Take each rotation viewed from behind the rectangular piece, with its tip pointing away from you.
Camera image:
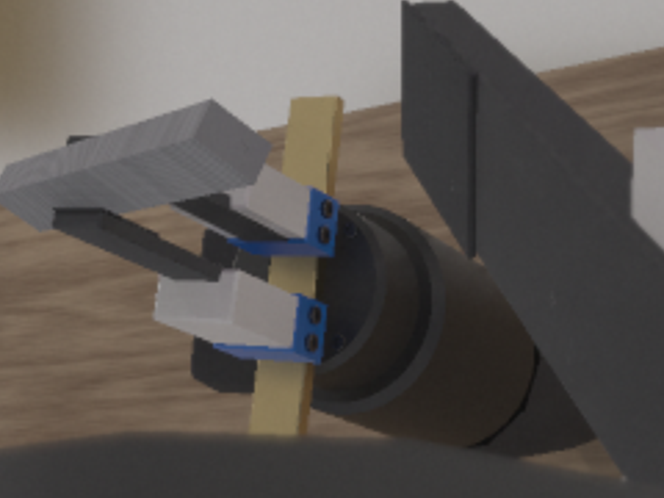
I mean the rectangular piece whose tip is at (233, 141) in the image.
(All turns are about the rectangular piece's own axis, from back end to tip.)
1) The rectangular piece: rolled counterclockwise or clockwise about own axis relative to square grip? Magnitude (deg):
counterclockwise, 19 deg
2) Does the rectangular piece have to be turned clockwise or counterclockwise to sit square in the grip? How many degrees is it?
clockwise, 19 deg
